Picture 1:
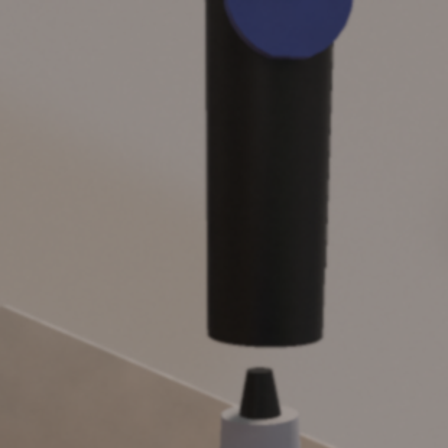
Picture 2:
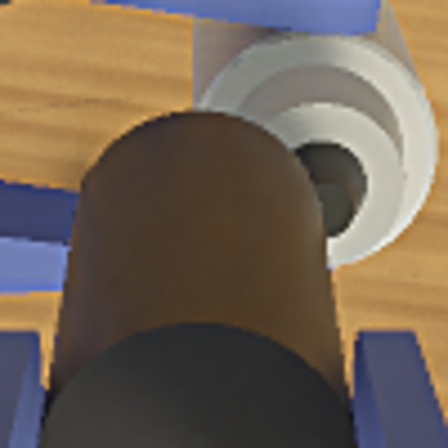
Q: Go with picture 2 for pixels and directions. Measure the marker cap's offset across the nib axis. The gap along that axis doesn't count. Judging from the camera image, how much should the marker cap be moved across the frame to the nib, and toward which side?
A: 10 mm toward the right
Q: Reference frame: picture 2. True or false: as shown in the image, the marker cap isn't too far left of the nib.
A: False
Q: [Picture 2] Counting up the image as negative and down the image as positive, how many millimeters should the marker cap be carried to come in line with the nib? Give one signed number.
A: +1 mm
